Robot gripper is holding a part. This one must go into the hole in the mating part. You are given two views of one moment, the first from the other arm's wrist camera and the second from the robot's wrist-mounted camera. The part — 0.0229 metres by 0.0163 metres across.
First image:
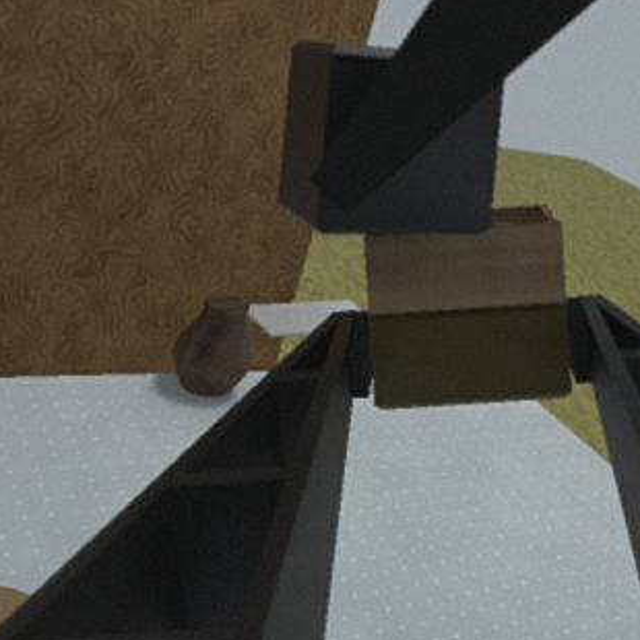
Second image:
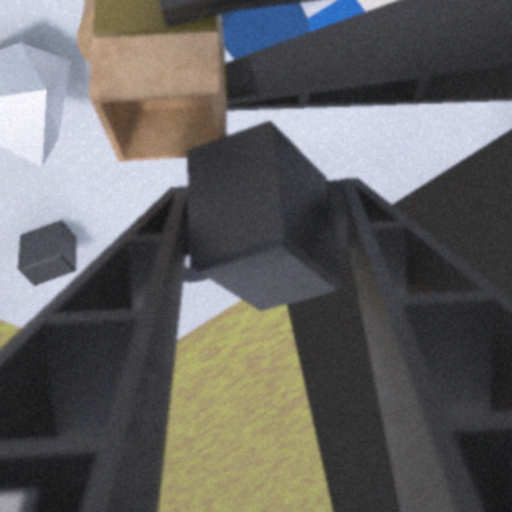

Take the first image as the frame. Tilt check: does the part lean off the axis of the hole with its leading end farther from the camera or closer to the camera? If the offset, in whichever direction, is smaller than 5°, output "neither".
neither
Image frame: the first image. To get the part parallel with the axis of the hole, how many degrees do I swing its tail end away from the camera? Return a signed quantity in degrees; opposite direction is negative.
2
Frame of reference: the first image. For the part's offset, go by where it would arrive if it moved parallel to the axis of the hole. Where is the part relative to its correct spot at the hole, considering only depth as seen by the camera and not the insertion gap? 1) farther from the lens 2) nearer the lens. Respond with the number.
2
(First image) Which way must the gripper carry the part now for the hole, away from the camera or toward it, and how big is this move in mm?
Away from the camera, 15 mm.
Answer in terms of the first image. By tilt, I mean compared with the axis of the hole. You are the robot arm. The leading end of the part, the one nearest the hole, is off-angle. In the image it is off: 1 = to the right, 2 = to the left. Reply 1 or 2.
2
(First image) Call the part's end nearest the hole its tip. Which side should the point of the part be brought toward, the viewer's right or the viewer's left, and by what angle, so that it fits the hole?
The viewer's right, 9°
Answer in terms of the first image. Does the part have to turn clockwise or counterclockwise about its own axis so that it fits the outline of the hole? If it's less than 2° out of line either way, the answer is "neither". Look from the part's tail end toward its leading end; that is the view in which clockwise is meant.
clockwise
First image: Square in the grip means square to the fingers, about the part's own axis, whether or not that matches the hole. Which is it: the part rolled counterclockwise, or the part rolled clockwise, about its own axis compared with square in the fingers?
counterclockwise
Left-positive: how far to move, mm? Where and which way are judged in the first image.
-11 mm
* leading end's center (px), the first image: (381, 222)
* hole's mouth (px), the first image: (462, 217)
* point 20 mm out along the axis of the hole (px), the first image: (453, 79)
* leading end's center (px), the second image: (259, 159)
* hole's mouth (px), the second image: (164, 130)
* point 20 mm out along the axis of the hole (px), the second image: (162, 249)
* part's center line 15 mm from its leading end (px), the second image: (266, 238)
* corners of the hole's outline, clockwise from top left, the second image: (99, 102), (210, 96), (219, 154), (124, 159)
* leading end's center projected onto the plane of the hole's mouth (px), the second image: (258, 148)
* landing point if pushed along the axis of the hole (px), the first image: (382, 239)
